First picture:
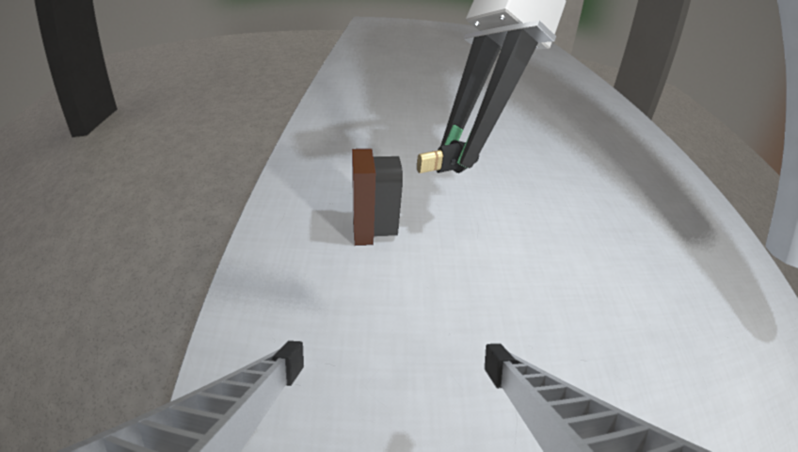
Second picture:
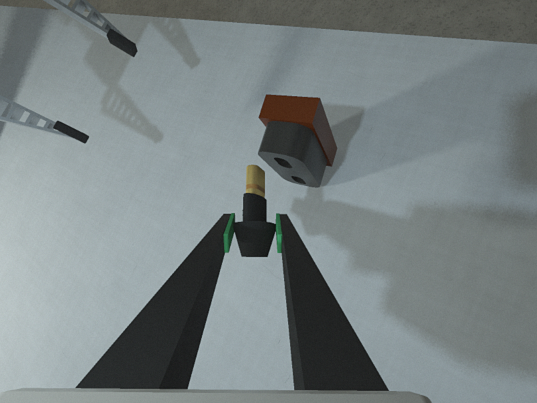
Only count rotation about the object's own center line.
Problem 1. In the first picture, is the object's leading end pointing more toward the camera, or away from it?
toward
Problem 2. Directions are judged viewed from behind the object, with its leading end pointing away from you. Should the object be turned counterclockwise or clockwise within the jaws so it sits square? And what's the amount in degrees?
clockwise, 22.2 deg
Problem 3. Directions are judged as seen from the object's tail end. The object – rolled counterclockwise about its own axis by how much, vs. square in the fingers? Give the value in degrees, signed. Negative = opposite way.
22.2
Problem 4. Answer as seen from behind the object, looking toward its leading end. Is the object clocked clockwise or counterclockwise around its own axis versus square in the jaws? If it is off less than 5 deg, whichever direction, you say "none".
counterclockwise
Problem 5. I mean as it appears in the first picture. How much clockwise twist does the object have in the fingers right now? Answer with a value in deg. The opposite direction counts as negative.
22.2
